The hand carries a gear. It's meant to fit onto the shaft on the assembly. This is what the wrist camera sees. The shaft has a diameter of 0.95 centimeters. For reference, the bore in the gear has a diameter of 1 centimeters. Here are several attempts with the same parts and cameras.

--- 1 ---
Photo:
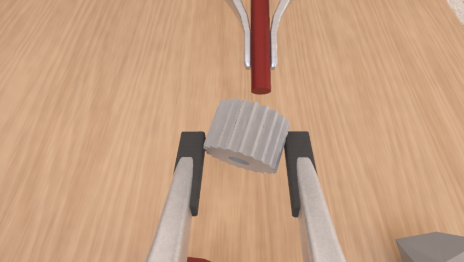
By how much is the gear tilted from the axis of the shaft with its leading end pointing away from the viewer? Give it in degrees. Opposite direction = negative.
5
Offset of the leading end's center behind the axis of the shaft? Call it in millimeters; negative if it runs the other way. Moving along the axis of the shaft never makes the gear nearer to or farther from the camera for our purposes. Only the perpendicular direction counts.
-2
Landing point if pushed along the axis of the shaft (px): (253, 90)

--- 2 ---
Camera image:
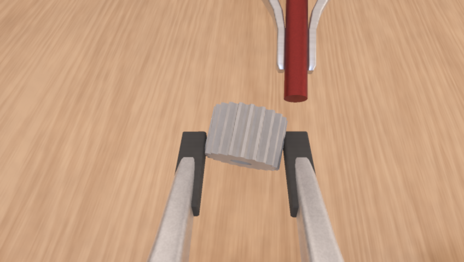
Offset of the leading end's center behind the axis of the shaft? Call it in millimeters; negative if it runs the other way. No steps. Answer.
16
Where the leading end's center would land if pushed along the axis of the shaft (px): (250, 109)

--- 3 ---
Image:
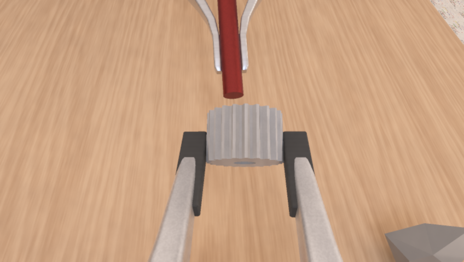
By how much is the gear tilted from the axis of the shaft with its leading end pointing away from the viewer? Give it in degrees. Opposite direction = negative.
0
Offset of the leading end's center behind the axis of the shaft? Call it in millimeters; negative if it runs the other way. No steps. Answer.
2
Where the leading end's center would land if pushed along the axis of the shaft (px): (243, 96)

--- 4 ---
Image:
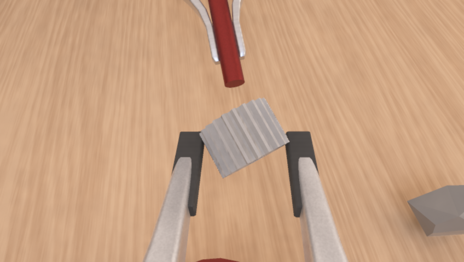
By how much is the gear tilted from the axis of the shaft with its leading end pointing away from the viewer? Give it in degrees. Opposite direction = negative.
-3
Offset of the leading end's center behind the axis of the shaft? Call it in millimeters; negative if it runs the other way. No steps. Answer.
2
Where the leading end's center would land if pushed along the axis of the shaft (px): (226, 87)

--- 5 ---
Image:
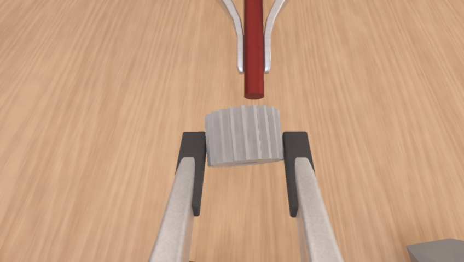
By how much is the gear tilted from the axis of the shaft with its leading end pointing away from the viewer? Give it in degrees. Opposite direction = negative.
-2
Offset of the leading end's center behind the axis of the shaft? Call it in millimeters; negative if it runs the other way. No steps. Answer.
0
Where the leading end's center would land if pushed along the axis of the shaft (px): (241, 96)

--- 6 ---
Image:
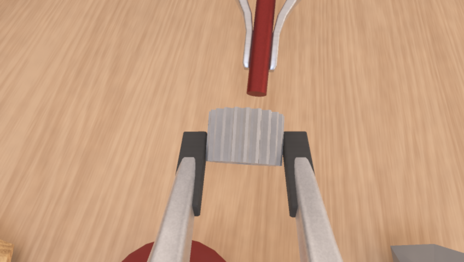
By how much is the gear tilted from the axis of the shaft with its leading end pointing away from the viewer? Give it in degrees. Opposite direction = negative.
0
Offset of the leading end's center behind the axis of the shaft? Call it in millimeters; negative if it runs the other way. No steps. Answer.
-2
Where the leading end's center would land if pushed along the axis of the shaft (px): (248, 92)

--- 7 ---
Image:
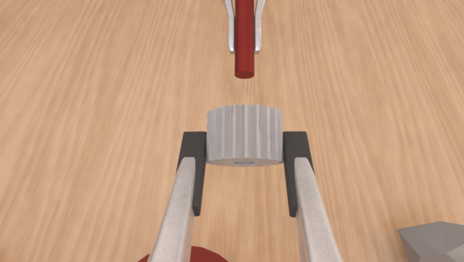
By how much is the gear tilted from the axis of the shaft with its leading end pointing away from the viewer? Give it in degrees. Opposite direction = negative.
0
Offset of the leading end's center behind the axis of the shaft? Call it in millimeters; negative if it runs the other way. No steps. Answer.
0
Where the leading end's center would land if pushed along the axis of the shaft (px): (244, 75)

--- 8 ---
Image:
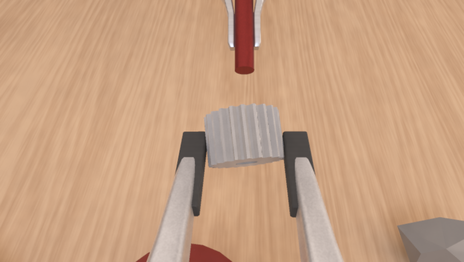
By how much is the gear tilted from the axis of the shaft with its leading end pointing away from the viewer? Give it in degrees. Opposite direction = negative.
-2
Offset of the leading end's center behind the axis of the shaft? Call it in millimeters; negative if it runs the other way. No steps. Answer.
-2
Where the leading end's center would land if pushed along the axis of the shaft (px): (240, 69)
